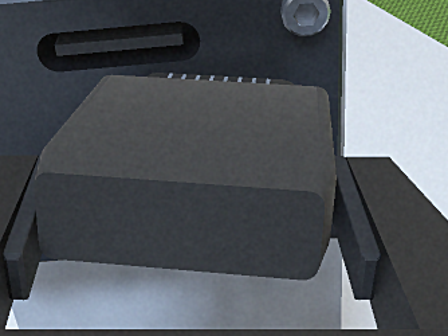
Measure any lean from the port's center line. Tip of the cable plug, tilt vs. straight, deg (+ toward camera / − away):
-8.4°

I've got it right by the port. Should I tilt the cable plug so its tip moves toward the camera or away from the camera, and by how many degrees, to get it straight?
Tip toward the camera, 8.4°

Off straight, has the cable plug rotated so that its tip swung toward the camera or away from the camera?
Away from the camera

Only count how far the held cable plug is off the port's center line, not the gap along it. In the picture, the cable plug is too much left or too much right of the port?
Too much right

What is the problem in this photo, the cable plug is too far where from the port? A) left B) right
B

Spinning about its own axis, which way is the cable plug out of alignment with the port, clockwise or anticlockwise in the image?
It's out clockwise.

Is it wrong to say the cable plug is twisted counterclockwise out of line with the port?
Yes

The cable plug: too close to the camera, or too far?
Too far

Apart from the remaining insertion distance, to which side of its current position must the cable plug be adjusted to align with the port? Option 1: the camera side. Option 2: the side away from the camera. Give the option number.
1

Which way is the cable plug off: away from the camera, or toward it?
away

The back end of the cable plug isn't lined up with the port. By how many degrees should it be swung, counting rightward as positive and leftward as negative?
+8.6°

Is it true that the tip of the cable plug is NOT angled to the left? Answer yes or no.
yes

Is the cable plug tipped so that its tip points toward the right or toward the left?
Its tip points toward the right.
